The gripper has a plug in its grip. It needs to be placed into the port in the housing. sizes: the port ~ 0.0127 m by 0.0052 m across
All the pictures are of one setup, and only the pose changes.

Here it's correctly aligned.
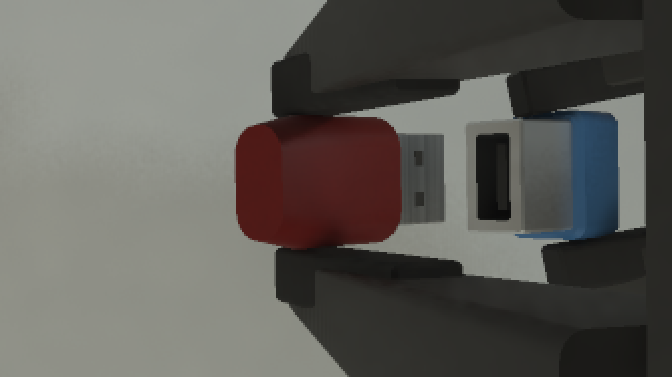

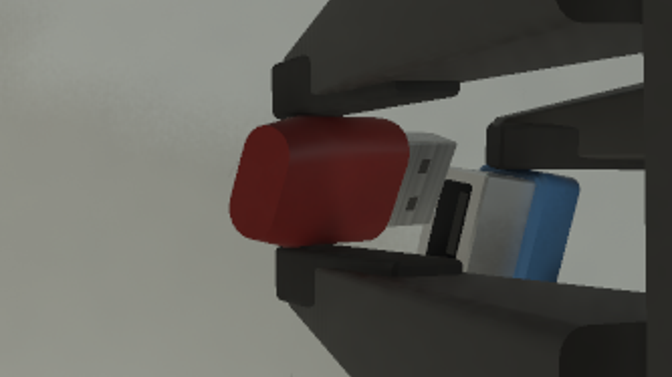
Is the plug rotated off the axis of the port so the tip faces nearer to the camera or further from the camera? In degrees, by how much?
0°

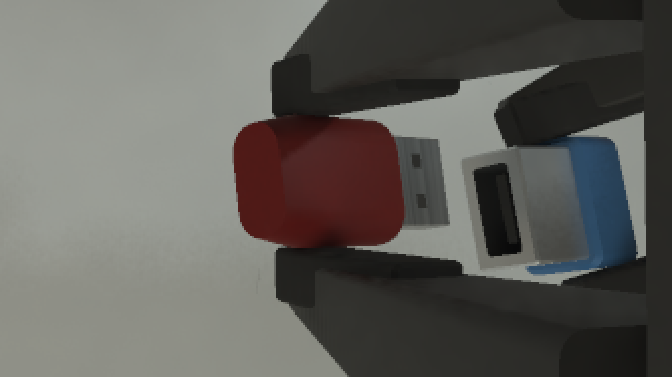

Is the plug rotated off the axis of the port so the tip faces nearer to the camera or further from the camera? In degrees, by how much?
0°

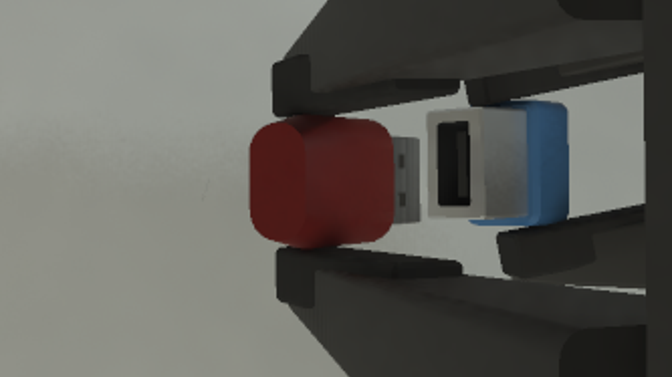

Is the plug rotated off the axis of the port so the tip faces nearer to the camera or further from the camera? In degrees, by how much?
7° further

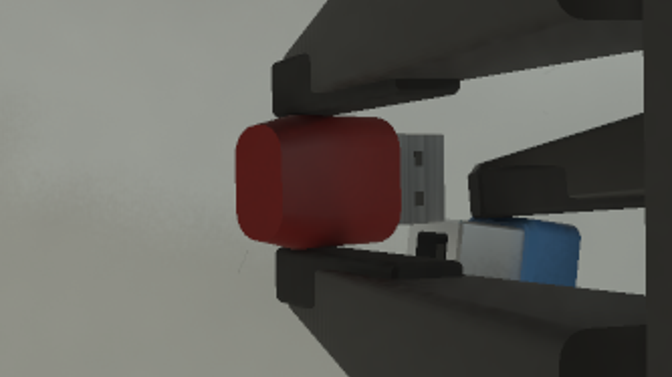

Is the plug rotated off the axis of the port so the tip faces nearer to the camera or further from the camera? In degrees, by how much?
6° further

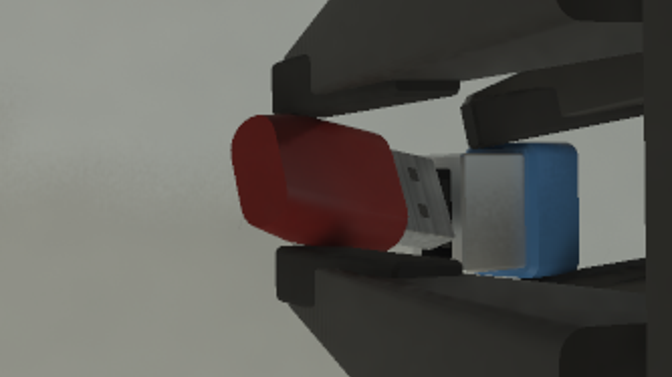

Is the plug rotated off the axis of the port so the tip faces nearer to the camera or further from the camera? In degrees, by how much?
4° further

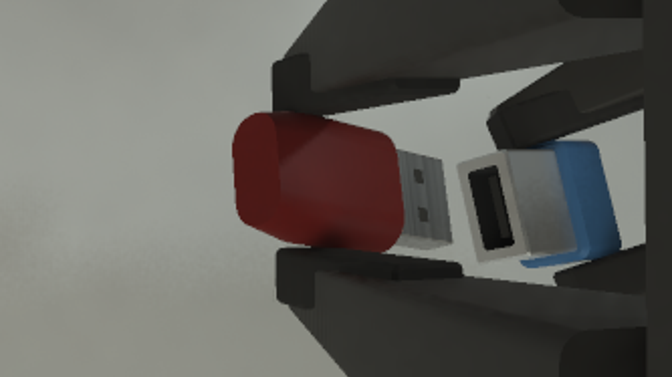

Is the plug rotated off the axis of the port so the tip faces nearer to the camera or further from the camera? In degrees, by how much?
1° nearer

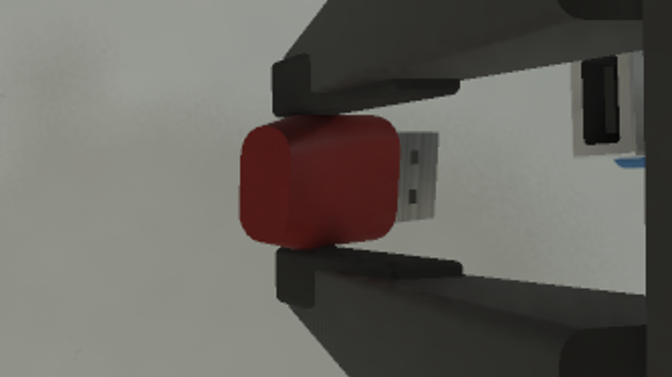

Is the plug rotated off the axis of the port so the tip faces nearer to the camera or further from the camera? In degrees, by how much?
6° further
